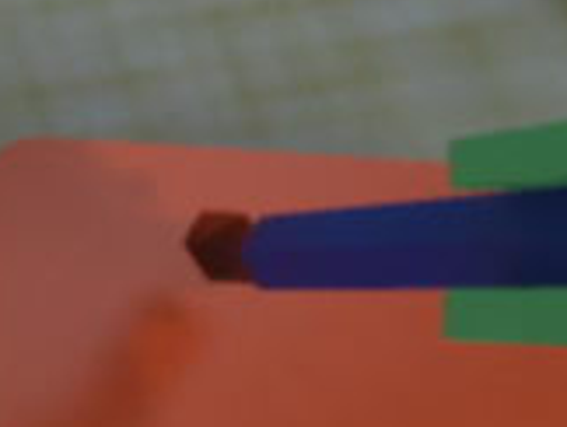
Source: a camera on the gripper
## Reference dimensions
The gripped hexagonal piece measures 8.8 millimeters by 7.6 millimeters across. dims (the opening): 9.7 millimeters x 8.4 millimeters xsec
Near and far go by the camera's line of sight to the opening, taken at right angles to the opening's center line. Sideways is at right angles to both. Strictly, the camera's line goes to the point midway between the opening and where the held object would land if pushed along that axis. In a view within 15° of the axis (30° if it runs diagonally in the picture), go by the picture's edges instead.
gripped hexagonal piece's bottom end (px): (279, 253)
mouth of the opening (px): (227, 246)
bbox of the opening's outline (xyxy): [185, 210, 269, 283]
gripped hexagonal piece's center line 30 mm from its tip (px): (507, 242)
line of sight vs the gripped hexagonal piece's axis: 30.6 degrees
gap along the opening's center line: 10.8 mm
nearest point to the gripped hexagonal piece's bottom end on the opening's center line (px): (285, 209)
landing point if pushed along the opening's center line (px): (221, 287)
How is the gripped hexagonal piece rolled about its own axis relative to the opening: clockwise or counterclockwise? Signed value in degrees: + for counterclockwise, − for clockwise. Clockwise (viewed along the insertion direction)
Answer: +2.8
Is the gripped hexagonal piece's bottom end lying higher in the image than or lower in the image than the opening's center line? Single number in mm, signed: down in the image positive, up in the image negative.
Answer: +3.4
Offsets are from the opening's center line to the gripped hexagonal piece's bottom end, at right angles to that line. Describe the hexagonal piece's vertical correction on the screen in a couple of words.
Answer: Move it up
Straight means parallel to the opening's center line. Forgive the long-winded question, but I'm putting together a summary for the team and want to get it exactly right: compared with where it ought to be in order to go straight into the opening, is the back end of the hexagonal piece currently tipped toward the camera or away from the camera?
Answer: Toward
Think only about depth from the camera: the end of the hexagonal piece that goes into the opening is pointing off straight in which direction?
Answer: Away from the camera
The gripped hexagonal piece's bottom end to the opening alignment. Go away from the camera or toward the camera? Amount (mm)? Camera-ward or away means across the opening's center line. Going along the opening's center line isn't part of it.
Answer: away, 3.8 mm
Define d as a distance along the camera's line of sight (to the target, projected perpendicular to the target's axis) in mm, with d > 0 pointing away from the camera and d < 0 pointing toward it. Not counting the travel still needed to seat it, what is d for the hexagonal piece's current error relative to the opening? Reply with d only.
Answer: -3.8
